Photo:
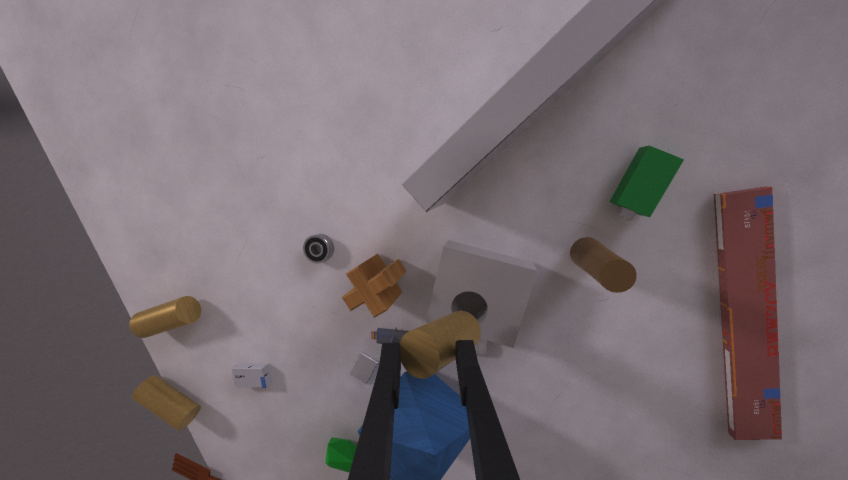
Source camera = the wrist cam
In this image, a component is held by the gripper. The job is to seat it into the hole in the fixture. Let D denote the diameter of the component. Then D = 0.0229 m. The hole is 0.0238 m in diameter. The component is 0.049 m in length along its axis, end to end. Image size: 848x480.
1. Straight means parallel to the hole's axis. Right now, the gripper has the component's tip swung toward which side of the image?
Right

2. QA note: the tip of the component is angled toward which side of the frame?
Right

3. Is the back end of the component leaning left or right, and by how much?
Left, 21°

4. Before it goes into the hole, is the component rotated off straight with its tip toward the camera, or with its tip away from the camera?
It's rotated with its tip away from the camera.

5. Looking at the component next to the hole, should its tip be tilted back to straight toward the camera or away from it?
Its tip should be tilted back toward the camera.

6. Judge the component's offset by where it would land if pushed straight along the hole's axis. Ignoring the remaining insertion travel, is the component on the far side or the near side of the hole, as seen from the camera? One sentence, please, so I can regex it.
It is on the far side.

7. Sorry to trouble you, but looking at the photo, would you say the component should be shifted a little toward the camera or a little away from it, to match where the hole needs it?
toward

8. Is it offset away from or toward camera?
Away

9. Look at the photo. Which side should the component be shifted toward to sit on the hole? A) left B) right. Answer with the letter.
B
